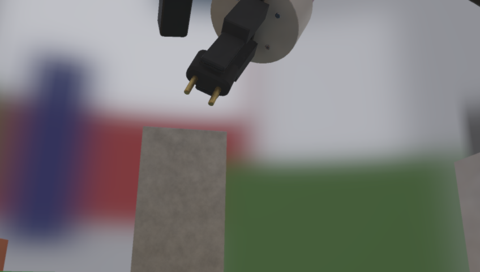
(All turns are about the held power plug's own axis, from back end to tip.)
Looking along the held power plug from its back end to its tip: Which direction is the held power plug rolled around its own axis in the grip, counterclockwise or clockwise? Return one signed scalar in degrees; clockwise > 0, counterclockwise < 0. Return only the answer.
-7
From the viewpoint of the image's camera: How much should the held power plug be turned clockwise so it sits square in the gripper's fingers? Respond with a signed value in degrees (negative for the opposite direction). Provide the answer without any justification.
-7
